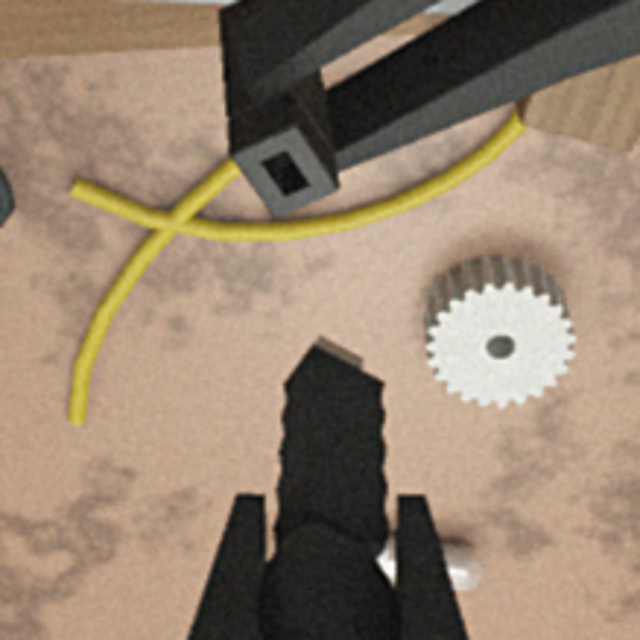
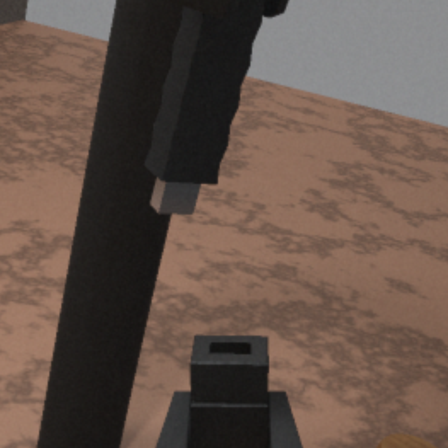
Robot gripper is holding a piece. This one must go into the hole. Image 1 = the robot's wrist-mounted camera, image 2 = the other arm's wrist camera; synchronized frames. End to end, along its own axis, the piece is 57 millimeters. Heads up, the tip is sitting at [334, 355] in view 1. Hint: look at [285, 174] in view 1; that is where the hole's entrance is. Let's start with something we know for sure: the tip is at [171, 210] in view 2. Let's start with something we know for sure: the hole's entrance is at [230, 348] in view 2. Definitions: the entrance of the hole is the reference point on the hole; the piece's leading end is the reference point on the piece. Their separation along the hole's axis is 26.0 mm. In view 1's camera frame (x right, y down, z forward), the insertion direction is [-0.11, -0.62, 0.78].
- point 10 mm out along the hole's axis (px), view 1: [291, 221]
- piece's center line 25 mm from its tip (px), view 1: [332, 474]
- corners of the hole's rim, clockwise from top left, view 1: [259, 161], [286, 149], [311, 185], [284, 197]
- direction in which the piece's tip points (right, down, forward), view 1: [0.00, -0.42, 0.91]
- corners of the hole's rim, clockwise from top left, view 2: [210, 342], [251, 342], [251, 354], [208, 353]
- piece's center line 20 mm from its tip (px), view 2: [200, 99]
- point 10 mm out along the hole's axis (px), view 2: [230, 297]
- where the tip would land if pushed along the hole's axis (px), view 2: [174, 346]
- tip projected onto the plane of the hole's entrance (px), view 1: [316, 222]

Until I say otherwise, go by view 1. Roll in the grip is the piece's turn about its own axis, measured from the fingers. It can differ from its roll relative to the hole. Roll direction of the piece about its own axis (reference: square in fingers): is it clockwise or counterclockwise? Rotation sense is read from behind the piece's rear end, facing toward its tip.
clockwise

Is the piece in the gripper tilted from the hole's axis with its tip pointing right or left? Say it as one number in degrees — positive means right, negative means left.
5

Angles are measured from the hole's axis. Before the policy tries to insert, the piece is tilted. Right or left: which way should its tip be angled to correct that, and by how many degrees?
Left, 5 degrees

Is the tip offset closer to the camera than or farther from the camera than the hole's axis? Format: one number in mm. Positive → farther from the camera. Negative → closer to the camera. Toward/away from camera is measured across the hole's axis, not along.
9

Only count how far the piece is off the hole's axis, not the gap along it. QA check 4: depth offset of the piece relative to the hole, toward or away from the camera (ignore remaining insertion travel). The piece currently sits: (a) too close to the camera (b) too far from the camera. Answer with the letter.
b

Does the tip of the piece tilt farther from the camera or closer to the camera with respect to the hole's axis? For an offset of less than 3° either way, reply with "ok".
farther

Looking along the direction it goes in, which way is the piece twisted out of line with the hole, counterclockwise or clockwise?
It's twisted 31° counterclockwise out of line.

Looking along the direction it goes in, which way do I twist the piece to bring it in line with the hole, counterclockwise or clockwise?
Twist it 31° clockwise.

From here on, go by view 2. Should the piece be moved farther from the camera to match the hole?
No

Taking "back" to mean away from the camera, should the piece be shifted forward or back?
forward
